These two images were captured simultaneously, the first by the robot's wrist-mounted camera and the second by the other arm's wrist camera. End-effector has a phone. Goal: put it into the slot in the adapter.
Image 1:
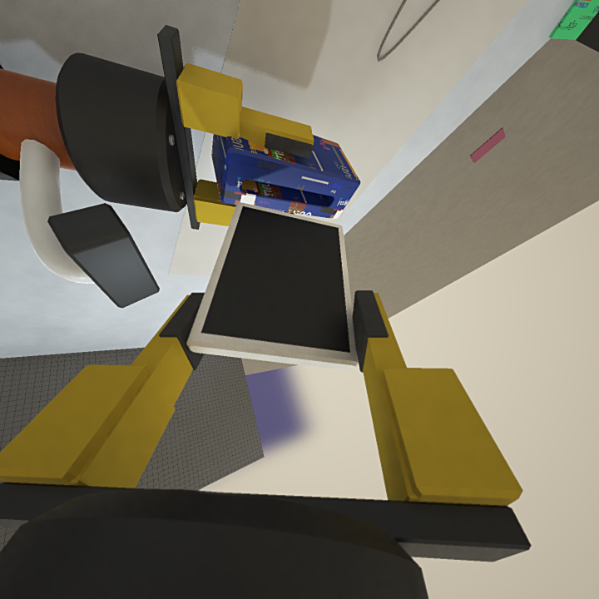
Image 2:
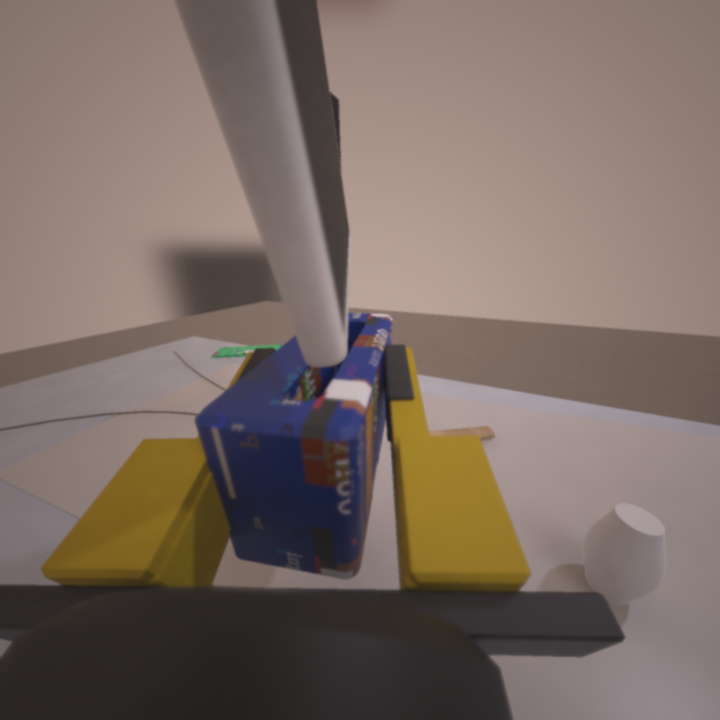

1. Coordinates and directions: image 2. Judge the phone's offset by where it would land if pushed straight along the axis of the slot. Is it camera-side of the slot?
Yes.
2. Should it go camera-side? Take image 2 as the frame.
No.
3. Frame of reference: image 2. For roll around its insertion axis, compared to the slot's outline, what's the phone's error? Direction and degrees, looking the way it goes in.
Counterclockwise 10°
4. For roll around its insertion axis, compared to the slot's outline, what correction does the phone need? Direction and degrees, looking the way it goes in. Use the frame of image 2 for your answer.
Clockwise 10°
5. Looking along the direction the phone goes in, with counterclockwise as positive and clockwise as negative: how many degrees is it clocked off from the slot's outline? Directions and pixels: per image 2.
10°
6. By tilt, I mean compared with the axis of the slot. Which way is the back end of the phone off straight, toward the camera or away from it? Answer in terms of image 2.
Toward the camera, by 20°.
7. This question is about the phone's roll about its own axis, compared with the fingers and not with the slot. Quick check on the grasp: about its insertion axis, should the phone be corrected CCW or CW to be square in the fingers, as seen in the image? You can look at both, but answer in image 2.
CCW
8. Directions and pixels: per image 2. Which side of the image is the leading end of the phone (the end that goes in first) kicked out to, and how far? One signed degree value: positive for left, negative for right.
-8°
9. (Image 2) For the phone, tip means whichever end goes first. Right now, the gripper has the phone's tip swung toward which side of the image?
Right
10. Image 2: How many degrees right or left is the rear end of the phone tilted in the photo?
8° left.
